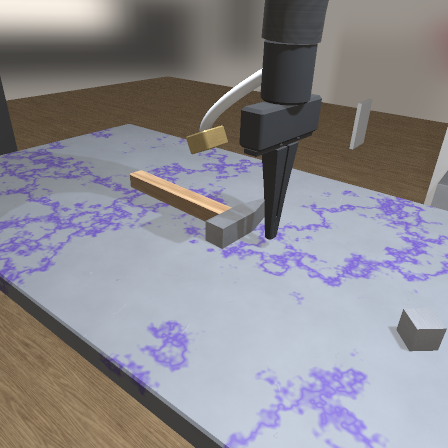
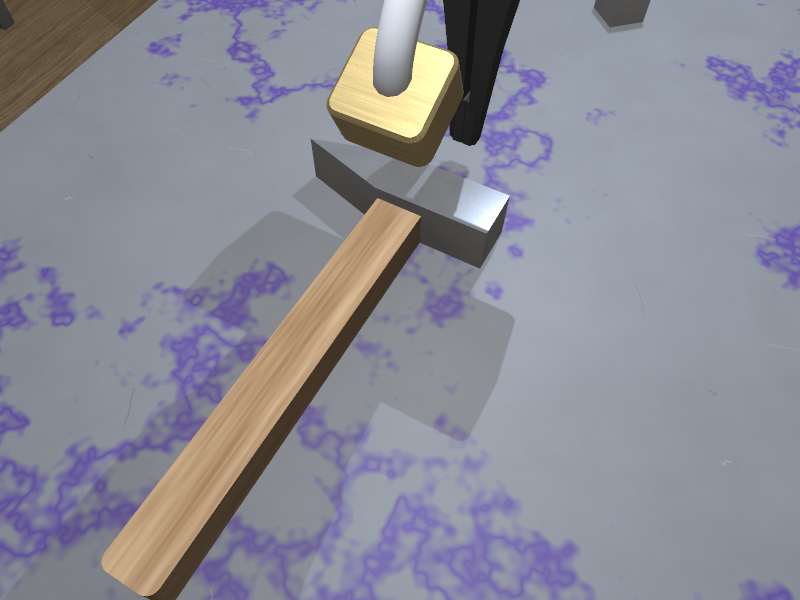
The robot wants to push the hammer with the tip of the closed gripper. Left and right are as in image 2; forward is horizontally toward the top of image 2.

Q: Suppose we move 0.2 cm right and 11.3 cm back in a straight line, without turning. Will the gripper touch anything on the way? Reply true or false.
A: true
